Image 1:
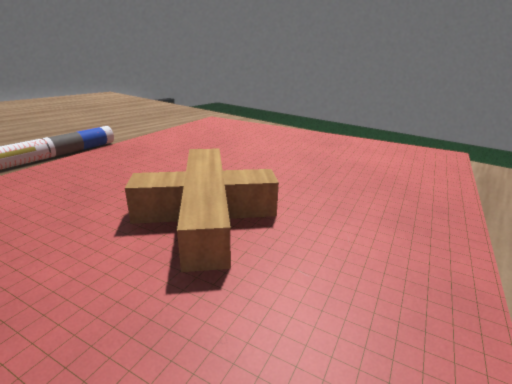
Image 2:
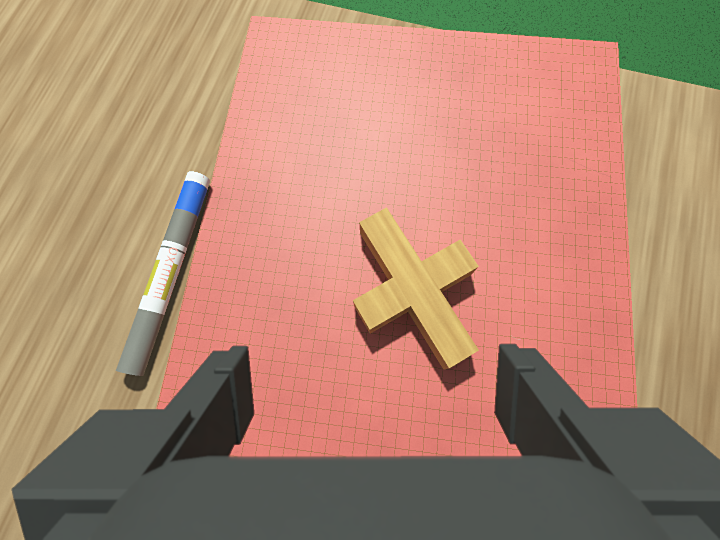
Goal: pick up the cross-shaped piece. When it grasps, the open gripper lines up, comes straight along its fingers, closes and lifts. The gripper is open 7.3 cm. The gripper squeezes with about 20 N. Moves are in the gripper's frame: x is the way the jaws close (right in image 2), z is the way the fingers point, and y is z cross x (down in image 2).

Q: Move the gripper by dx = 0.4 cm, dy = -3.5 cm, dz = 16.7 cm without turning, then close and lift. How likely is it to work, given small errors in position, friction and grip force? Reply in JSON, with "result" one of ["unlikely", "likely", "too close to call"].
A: {"result": "too close to call"}

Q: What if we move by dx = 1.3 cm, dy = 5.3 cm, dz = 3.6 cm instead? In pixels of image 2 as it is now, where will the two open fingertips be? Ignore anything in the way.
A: (318, 451) and (495, 451)

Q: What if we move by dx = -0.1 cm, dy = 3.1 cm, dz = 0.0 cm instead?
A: (256, 469) and (486, 469)

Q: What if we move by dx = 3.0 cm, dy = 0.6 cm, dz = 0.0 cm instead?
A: (350, 398) and (594, 397)
